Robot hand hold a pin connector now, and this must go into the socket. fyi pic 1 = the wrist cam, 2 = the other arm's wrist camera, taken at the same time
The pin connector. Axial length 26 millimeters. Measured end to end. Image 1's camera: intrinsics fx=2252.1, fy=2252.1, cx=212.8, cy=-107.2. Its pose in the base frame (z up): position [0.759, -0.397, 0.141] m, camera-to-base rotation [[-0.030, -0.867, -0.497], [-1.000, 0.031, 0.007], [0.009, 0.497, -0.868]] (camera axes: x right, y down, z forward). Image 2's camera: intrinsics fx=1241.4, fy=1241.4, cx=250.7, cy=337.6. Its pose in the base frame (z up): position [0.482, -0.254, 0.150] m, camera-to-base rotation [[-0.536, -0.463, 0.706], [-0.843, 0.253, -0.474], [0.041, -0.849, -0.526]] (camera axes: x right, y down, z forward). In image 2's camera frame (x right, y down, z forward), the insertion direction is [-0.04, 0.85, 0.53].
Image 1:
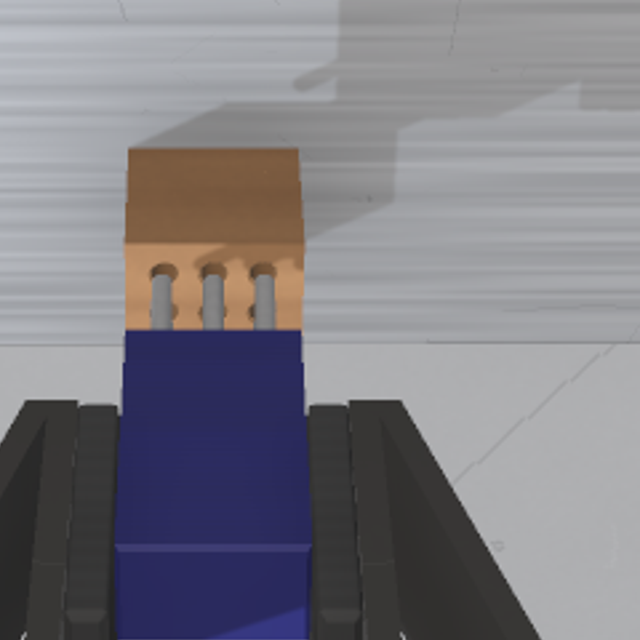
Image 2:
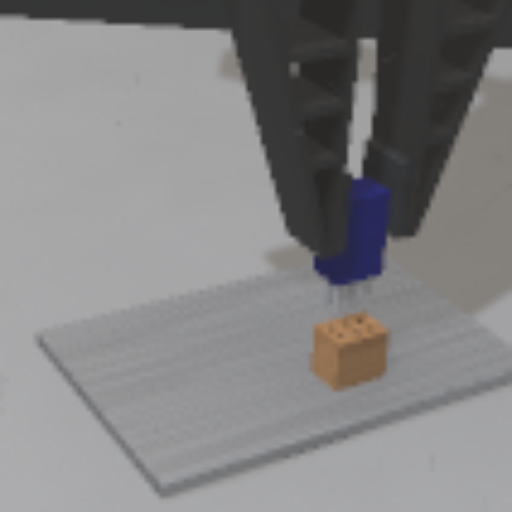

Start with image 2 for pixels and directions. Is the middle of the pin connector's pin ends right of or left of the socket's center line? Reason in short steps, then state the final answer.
Tip at (345, 303), socket at (352, 328)
Gap along the axis ≈ 4.4 mm
Pushed straight in, it lands at (343, 321)
Its miss has a component of 9.1 px left
Scale that way ≈ 4.79 px/mm
Offset = 9.1 / 4.79 = 1.9 mm
Answer: Left
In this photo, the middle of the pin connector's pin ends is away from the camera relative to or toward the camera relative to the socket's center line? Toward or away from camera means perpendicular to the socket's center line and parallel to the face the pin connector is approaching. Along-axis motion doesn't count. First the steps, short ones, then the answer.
Image 2: tip at (345, 303), socket at (352, 328)
Image 1: tip at (213, 302), socket at (214, 294)
Let g be the gap along the axis, d the offset away from image 2's camera, and s the offset to the right in image 2
s ≈ -1.9 mm
In image 2 it looks 4.9 mm out along the axis: 0.86 g + 0.51 d = 4.9
In image 1 it looks 0.5 mm out along the axis: 0.64 g - 0.6 d + 0.47 s = 0.5
Solving: g = 4.3 mm, d = 2.3 mm
Answer: Away
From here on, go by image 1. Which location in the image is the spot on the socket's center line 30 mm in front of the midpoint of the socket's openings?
(219, 622)
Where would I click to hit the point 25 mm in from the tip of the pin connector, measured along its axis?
(213, 578)
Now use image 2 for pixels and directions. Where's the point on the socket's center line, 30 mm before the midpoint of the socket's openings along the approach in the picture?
(365, 197)
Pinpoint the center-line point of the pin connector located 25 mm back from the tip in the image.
(354, 194)
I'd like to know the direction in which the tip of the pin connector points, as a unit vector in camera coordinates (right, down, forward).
[-0.03, 0.85, 0.53]
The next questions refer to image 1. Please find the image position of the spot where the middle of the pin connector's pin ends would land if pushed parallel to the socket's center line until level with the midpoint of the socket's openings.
(212, 261)
